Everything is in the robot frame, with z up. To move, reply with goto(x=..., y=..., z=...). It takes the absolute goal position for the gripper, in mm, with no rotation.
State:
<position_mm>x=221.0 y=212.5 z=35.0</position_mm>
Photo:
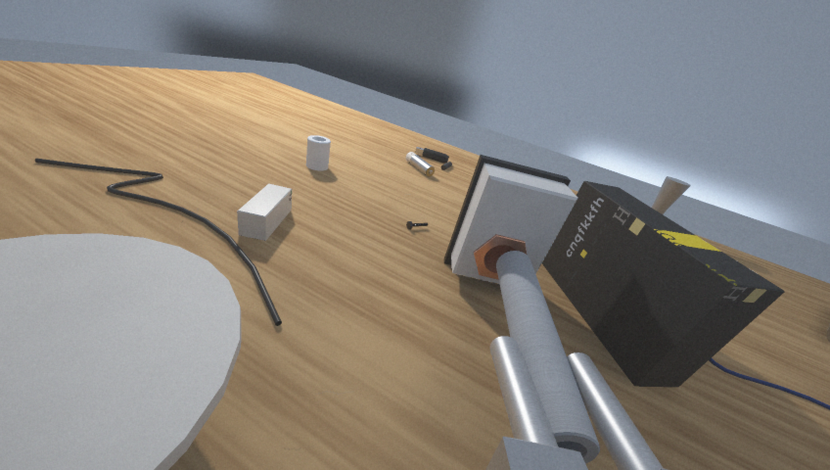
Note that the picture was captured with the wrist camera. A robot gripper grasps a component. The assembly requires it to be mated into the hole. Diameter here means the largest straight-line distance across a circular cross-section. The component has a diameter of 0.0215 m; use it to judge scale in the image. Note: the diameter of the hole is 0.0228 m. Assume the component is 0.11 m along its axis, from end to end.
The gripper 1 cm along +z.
goto(x=221.0, y=212.5, z=45.0)
